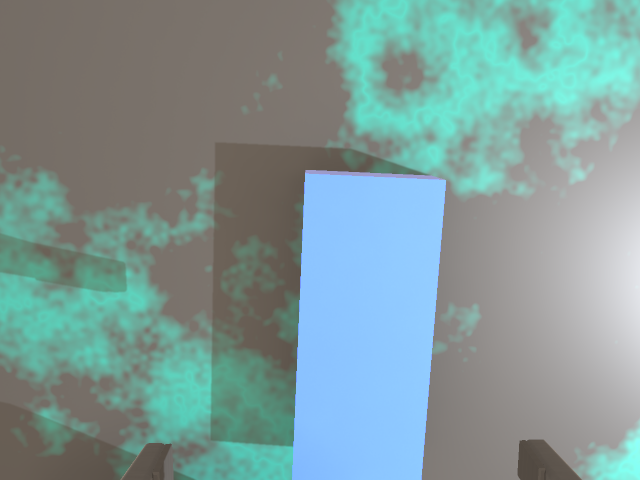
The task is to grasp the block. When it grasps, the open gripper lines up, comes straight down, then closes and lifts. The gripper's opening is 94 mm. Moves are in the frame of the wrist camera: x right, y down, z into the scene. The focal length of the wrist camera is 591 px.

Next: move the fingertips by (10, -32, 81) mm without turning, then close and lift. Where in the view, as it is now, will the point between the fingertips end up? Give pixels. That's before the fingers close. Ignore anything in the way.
(361, 307)

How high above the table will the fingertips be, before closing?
10 mm

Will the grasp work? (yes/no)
yes

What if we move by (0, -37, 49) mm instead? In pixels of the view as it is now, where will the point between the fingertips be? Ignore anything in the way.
(340, 302)

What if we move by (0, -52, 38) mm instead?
(341, 263)

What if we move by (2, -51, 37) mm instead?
(348, 265)

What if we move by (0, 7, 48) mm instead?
(340, 429)

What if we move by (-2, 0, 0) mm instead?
(338, 459)

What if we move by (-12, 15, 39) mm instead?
(304, 461)

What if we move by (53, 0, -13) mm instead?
(560, 478)
